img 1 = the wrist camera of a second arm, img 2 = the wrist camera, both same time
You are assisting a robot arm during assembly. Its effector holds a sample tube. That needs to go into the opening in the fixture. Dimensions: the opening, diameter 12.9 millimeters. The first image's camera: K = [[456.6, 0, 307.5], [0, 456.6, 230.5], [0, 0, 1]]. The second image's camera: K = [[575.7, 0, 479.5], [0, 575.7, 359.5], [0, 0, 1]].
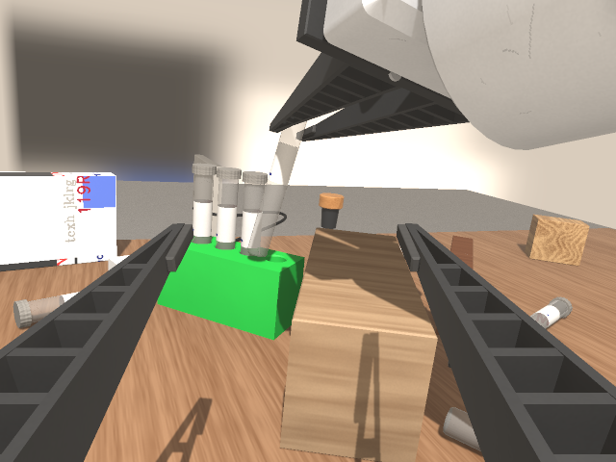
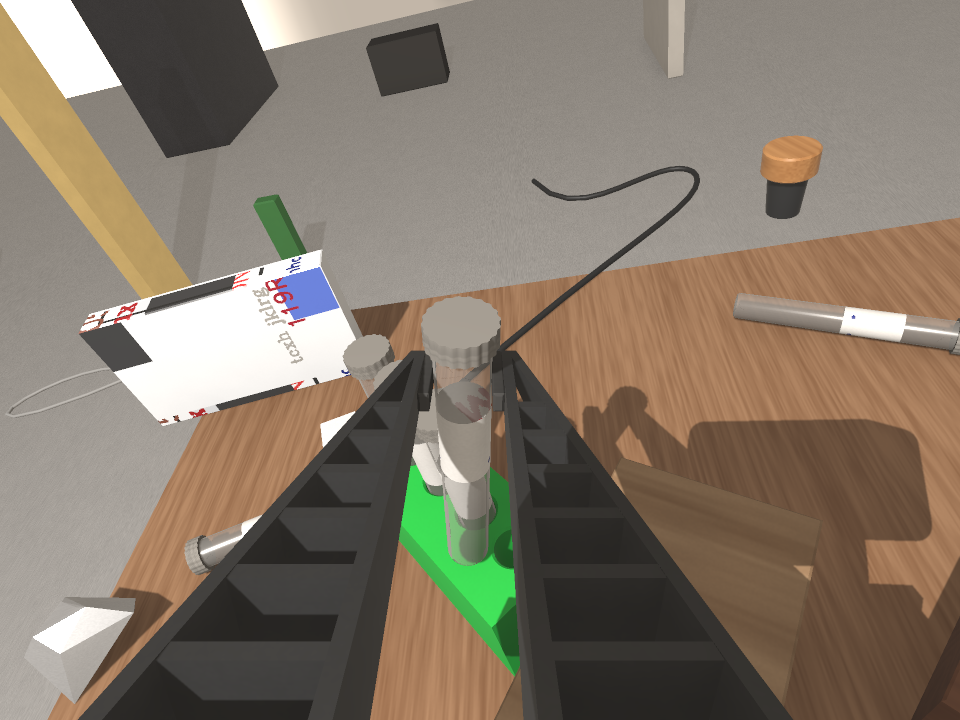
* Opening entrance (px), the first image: (275, 258)
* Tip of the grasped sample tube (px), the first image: (256, 253)
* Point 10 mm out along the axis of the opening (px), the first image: (277, 242)
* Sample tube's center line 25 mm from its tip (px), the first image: (268, 214)
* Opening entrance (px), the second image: (514, 546)
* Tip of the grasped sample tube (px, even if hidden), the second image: (468, 547)
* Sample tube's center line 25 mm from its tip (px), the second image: (466, 503)
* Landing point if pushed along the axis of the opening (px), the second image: (471, 554)
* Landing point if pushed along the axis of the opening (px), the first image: (256, 260)
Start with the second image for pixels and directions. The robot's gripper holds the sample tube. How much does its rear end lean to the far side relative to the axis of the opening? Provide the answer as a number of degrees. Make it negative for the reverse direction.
-6
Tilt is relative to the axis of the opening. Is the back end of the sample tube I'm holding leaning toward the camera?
Yes.
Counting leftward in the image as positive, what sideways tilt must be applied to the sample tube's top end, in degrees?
11°
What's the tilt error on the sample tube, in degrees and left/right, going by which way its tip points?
11° left
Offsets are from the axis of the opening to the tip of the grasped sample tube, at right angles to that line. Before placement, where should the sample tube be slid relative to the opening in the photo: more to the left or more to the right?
It should be slid more to the right.
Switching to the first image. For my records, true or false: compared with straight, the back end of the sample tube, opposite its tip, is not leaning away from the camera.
False
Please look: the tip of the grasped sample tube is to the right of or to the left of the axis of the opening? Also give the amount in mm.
11.9 mm left
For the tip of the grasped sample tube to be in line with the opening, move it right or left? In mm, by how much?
11.9 mm right
